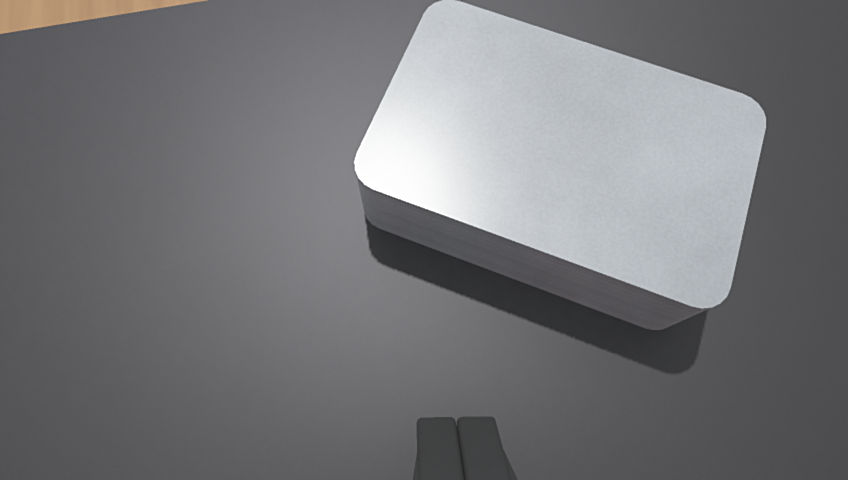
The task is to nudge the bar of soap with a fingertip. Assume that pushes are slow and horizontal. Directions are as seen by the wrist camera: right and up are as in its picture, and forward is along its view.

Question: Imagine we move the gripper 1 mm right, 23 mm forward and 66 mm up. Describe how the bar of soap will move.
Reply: It slides, and turns clockwise by about 25° (seen from above).
